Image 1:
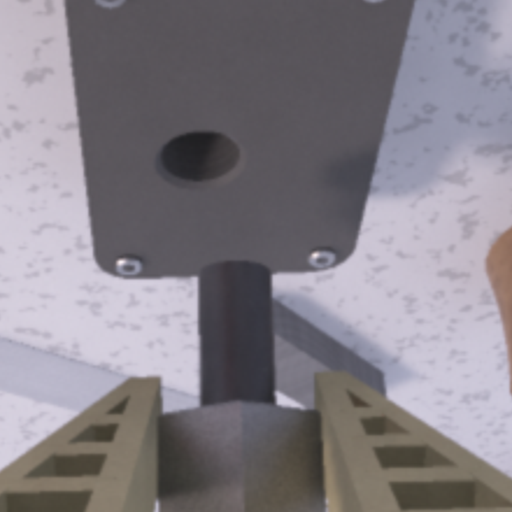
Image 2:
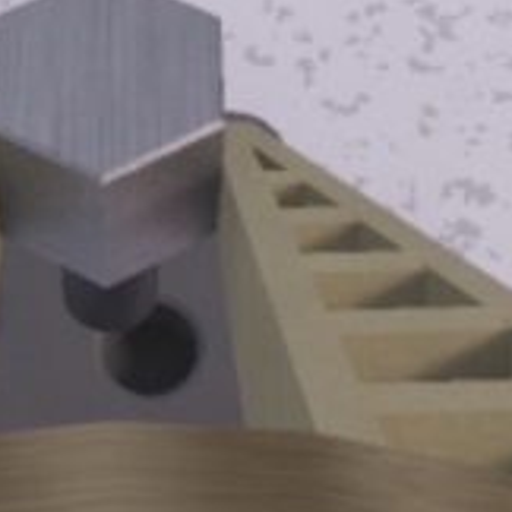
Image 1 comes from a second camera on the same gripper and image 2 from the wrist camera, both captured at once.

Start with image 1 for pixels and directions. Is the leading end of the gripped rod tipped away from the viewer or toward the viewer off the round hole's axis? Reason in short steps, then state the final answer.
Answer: If it were straight, the gripped rod would be seen about 57° from end-on
It's seen about 69° from end-on
Its rear end leans 69 - 57 = 12° away from the viewer, so its leading end points toward the viewer
So: Toward
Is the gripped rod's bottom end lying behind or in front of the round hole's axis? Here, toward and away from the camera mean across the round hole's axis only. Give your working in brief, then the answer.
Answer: Image 1: leading end at [234, 274], round hole at [200, 161]
Image 2: leading end at [109, 290], round hole at [149, 346]
Let g be the gap along the axis, d the offset away from image 1's camera, and s the offset to the right in image 1
s ≈ 3.4 mm
In image 1 it looks 15.4 mm out along the axis: 0.78 g + 0.62 d - 0.01 s = 15.4
In image 2 it looks 6.4 mm out along the axis: 0.28 g + 0.96 d + 0.07 s = 6.4
Solving: g = 19.1 mm, d = 0.8 mm
So: Behind
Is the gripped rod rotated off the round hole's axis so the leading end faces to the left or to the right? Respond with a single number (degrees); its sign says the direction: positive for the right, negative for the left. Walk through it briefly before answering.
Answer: Leading end at [234, 274]
30 mm back along its center line: [240, 492]
If it were straight, that would be at [253, 478]
The difference has a component of 13.6 px to the left
At about 7.95 px/mm, that's 13.6 / 7.95 = 1.7 mm
Its rear end leans asin(1.7 / 30) = 3° that way, so its leading end points to the right
So: 3
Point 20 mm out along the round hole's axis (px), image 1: [209, 278]
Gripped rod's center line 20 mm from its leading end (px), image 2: [107, 186]
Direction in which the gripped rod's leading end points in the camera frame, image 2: [0.01, 0.60, 0.80]
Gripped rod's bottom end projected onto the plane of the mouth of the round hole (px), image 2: [119, 340]
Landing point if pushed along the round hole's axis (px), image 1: [224, 163]
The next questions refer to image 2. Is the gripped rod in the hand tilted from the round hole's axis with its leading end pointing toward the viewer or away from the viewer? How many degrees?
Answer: 11 degrees toward
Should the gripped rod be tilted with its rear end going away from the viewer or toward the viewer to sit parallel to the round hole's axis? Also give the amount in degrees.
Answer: 11 degrees toward
